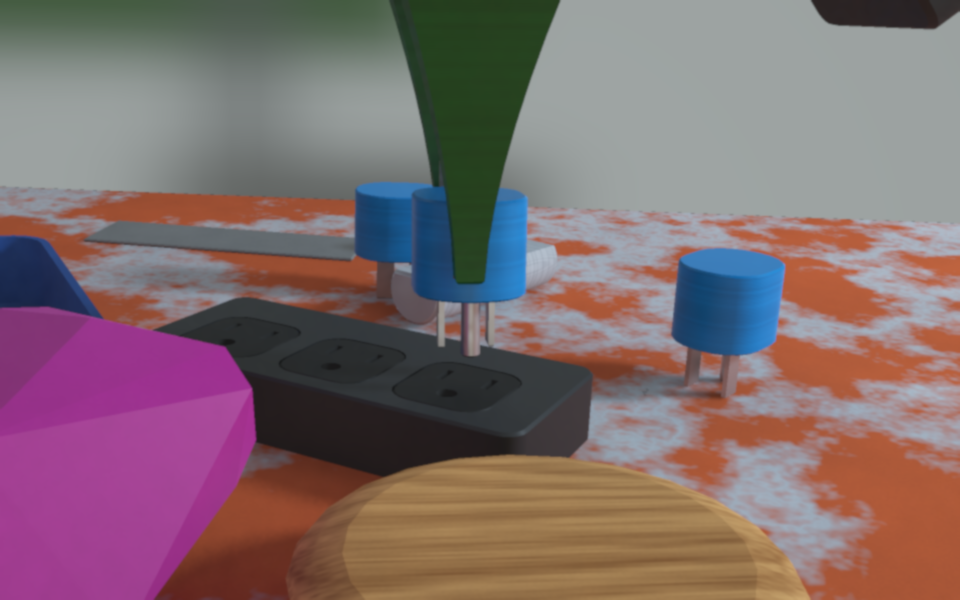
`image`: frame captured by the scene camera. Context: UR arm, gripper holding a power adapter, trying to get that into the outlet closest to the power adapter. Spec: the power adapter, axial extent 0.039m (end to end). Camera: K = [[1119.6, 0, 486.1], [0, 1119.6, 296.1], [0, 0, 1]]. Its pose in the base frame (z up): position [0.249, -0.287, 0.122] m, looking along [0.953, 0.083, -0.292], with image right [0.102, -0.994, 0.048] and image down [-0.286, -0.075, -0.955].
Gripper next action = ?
Swing the power adapter's back end 5.1° towards the camera, pivoting on its tip. Roll it 33.4° clockwise, as seen from its back end. Move the power adapter 2 mm left and 4 mm towards the camera. Then guide it straight in.
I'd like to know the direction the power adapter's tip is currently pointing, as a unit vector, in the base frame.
[-0.08, -0.04, -1.00]
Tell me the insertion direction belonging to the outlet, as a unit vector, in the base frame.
[0.00, 0.00, -1.00]
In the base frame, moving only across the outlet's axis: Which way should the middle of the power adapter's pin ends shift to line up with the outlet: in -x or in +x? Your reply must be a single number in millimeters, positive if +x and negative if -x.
-4
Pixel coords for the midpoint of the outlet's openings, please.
(457, 385)
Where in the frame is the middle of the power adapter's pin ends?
(467, 349)
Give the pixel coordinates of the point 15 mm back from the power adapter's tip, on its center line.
(467, 291)
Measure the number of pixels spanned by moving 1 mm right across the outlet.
4.0
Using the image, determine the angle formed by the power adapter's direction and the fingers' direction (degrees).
3.6°
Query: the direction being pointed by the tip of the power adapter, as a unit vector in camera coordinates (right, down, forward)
[-0.01, 0.98, 0.21]
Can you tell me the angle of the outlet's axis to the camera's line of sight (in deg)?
68.4°
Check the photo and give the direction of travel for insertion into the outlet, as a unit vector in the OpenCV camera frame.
[-0.05, 0.96, 0.29]
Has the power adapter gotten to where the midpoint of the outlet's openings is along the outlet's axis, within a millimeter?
no
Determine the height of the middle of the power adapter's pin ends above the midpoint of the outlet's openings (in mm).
8 mm
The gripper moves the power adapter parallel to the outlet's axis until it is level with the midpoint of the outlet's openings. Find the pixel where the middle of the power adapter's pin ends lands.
(465, 380)
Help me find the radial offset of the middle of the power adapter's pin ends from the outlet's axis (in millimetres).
4 mm
